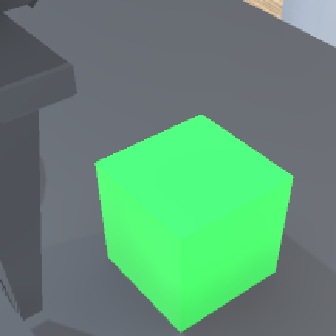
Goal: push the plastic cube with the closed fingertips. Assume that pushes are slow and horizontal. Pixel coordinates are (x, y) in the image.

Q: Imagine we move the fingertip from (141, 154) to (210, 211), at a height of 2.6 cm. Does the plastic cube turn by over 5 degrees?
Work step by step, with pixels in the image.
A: In the image, it goes mostly right.
The center of mass is at (191, 220). Projected to the push's height, it's at (191, 215).
The push's line passes above the center of mass.
Pushing right, above the center of mass, turns it clockwise.
Answer: Yes
